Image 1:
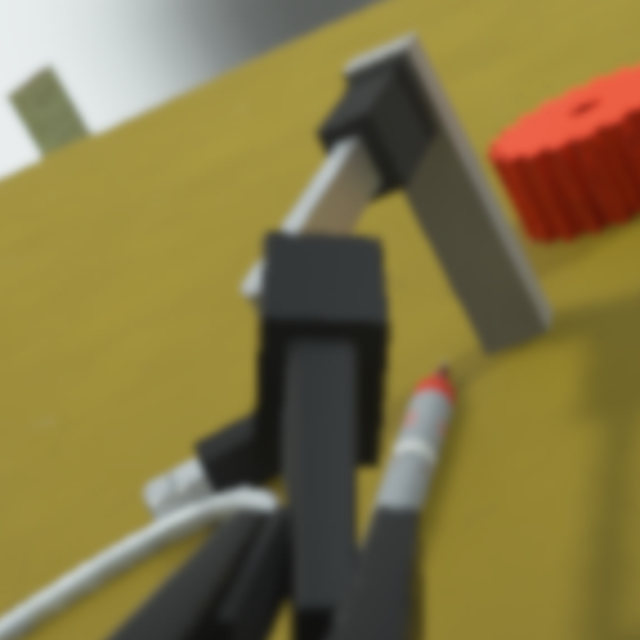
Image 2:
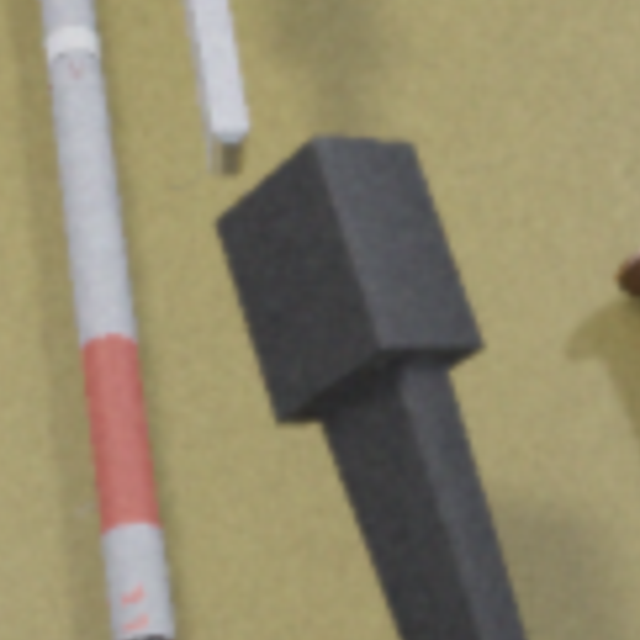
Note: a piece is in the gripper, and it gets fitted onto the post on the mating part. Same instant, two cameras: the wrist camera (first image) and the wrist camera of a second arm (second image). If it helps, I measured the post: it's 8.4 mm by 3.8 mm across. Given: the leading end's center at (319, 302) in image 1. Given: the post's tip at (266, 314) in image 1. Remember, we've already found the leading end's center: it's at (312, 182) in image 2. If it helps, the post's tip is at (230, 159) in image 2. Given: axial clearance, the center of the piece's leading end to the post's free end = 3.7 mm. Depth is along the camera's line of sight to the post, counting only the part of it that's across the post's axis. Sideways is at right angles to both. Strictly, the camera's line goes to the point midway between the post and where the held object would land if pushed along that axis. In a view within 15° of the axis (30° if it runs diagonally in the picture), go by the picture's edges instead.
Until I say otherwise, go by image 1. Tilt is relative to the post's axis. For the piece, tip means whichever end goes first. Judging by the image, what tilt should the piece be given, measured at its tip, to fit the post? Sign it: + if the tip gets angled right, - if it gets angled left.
12°
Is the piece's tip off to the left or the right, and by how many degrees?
The left, 12°
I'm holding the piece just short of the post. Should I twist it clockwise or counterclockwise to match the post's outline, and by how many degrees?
Counterclockwise, 31 degrees.
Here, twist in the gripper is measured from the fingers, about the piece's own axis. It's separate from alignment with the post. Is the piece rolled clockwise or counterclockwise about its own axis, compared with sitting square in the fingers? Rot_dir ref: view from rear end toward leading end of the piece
clockwise
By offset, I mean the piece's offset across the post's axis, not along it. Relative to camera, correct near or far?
Far
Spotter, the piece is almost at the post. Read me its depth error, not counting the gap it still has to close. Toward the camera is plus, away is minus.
+6.9 mm
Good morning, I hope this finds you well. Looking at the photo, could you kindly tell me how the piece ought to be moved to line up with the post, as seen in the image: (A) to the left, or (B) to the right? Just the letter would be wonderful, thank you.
A
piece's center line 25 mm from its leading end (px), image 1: (320, 396)
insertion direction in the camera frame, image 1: [-0.01, -0.38, 0.92]
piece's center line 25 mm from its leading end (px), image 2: (380, 389)
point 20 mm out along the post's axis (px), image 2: (255, 315)
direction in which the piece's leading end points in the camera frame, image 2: [-0.27, -0.91, 0.33]
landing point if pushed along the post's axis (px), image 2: (306, 154)
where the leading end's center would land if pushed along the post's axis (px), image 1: (325, 291)
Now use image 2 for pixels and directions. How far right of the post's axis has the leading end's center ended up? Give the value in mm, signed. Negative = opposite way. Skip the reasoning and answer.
8.4
